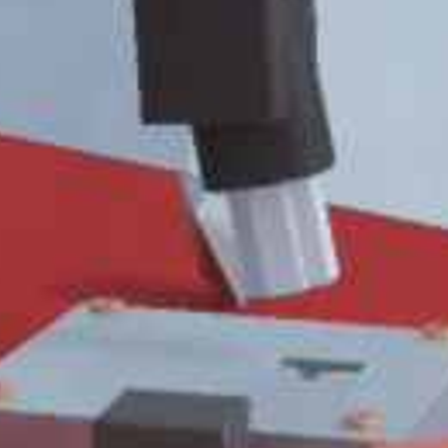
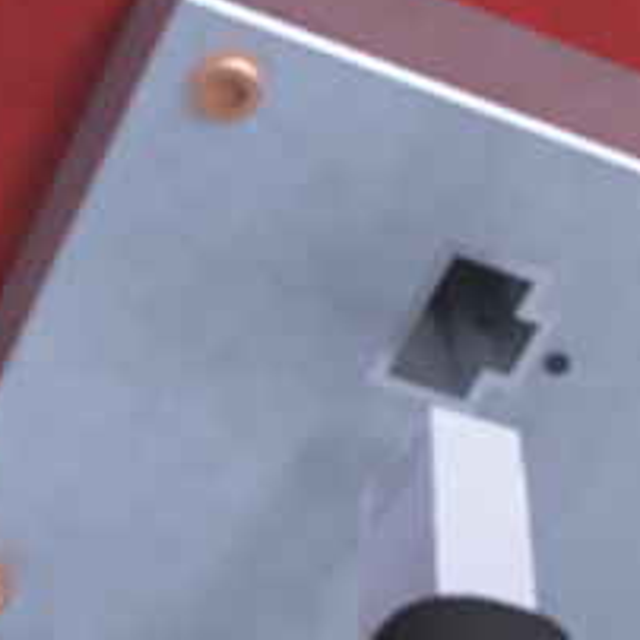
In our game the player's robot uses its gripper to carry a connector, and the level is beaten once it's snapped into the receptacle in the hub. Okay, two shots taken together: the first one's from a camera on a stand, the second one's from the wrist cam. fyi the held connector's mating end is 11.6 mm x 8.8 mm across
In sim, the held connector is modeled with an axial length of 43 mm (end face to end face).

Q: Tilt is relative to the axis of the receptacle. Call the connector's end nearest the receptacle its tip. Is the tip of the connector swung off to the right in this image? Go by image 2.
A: Yes.

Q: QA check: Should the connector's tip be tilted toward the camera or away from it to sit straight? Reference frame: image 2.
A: The tip should be tilted 12° away from the camera.

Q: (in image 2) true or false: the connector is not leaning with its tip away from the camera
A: true

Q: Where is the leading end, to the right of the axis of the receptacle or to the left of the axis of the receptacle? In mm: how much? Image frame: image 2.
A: 3.6 mm left

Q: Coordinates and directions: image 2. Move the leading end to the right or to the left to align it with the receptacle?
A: Right

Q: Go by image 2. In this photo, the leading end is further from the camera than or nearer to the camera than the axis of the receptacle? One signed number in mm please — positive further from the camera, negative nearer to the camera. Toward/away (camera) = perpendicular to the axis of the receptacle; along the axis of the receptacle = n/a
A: 2.9
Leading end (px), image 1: (293, 287)
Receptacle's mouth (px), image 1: (320, 365)
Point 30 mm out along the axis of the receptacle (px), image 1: (330, 145)
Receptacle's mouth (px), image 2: (459, 328)
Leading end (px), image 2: (437, 462)
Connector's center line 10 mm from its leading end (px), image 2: (442, 595)
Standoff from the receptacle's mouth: 10.2 mm
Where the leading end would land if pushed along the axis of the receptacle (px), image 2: (419, 368)
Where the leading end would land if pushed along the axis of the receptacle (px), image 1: (290, 360)

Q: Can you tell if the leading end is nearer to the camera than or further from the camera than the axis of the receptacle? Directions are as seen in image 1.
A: Further

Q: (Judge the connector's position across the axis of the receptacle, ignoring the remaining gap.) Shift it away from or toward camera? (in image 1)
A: Toward
